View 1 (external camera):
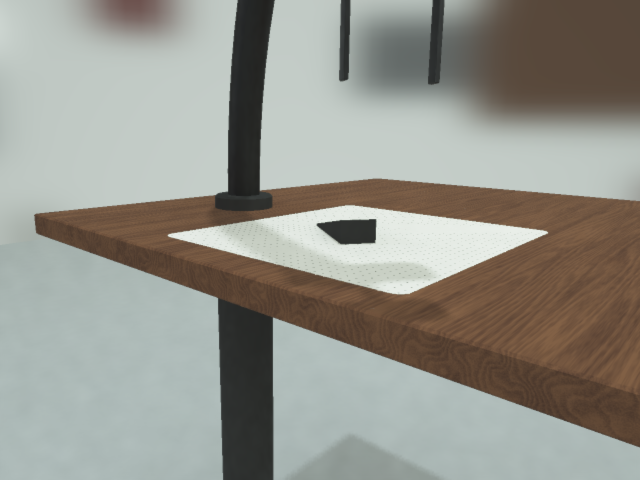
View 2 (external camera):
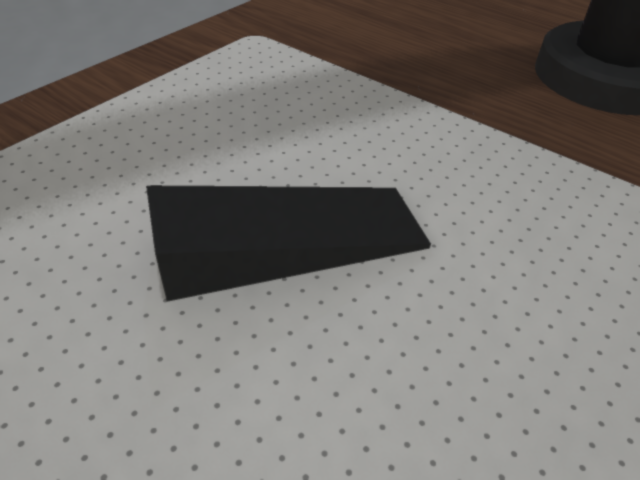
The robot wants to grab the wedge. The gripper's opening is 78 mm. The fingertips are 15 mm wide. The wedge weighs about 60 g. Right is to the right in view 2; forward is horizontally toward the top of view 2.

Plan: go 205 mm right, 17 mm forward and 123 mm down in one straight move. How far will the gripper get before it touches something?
All the way
